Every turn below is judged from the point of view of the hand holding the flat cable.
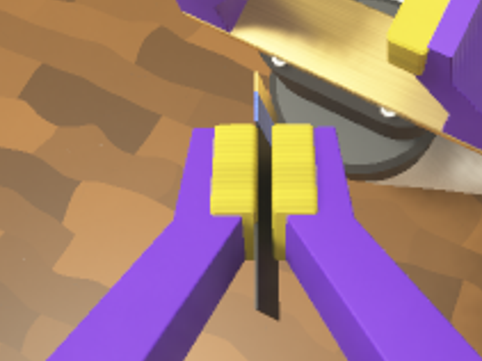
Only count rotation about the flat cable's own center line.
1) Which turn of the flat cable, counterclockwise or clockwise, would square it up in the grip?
Clockwise
